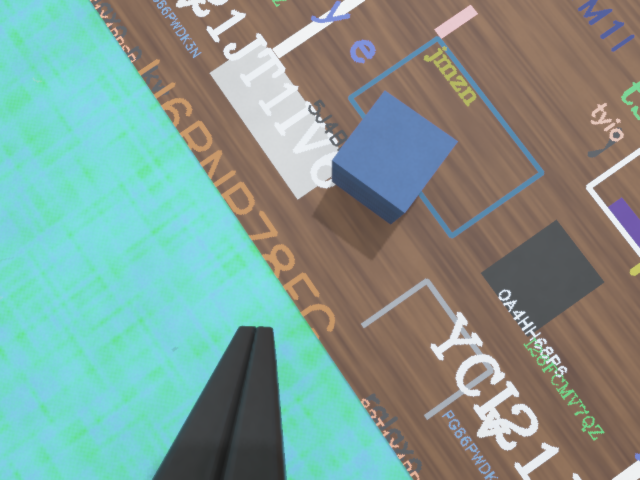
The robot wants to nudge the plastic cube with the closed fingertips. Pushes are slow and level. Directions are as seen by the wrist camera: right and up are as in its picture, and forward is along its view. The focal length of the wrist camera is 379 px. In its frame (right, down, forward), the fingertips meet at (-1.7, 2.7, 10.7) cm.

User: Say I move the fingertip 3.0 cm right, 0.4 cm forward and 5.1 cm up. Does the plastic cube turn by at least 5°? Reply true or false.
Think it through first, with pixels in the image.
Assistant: The push goes from (258, 335) to (362, 159).
In the image, it goes mostly up.
The center of mass is at (387, 163). Projected to the push's height, it's at (385, 168).
The push's line passes left of the center of mass.
Pushing up, left of the center of mass, turns it clockwise.
Answer: true

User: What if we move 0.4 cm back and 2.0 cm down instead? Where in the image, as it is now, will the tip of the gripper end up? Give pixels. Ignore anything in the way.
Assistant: (254, 413)

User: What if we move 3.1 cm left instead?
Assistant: (146, 335)

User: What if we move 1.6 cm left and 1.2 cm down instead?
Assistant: (200, 379)
